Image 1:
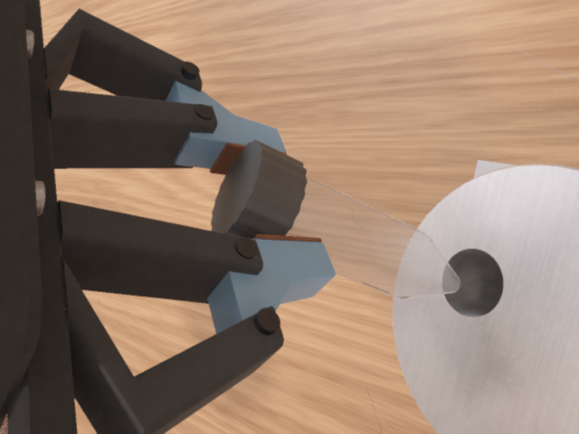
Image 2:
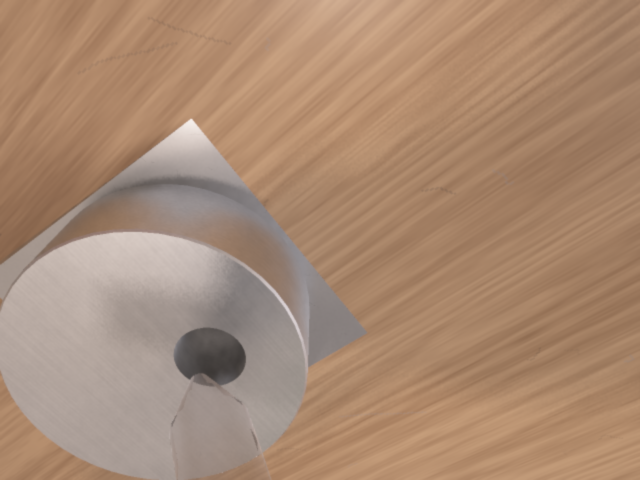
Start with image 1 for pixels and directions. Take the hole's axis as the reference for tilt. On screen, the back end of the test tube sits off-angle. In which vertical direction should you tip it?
Down
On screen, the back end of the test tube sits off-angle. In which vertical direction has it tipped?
Up
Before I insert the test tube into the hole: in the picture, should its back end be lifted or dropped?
Dropped
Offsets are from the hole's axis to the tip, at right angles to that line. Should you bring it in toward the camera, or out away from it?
Out away from it
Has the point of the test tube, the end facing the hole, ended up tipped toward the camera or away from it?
Toward the camera
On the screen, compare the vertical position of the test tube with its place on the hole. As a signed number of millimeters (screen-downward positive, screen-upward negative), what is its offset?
+0.9 mm
